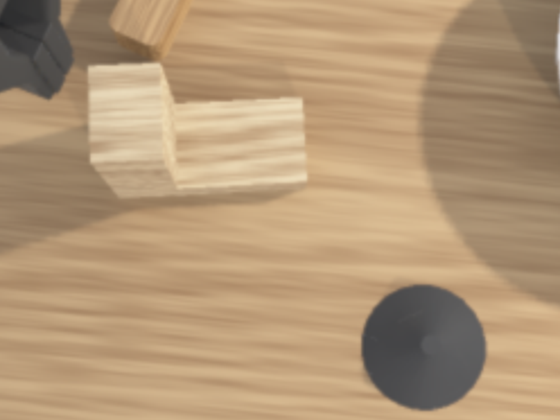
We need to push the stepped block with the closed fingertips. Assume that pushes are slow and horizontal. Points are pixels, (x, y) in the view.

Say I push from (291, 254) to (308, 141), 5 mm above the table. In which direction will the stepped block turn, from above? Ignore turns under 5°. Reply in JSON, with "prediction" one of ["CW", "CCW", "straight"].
{"prediction": "CCW"}
